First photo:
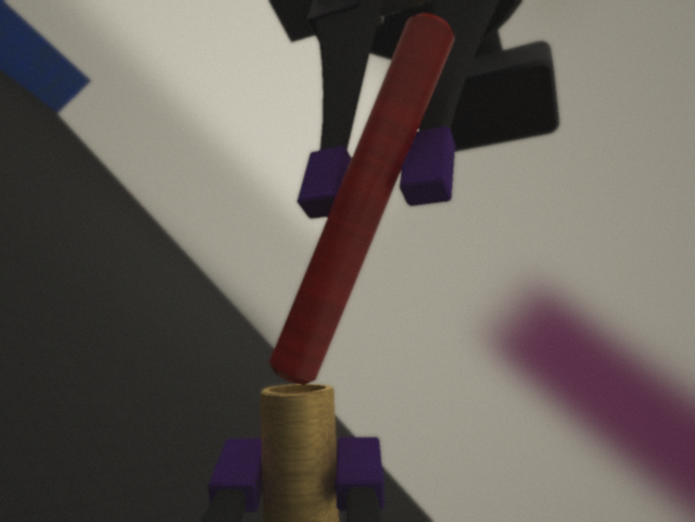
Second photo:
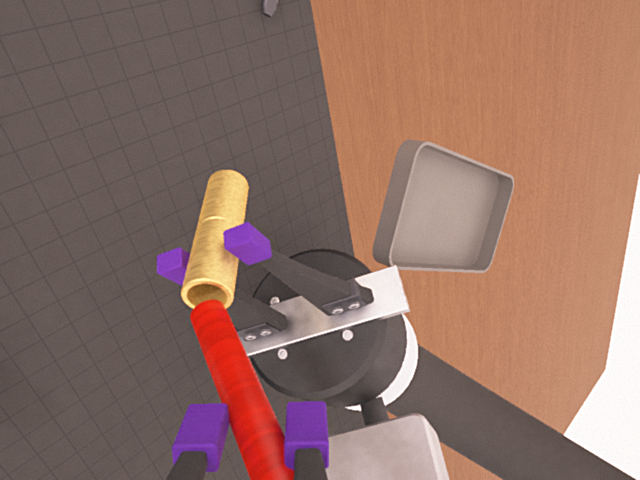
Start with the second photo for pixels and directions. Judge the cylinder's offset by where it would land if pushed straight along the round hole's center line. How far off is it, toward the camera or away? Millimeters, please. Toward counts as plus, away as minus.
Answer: -3 mm

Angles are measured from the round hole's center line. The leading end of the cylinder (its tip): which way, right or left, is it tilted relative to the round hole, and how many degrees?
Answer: Left, 23°

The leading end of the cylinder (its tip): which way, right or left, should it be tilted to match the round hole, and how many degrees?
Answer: Right, 23°

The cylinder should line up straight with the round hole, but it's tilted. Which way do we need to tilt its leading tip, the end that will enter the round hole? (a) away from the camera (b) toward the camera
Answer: b
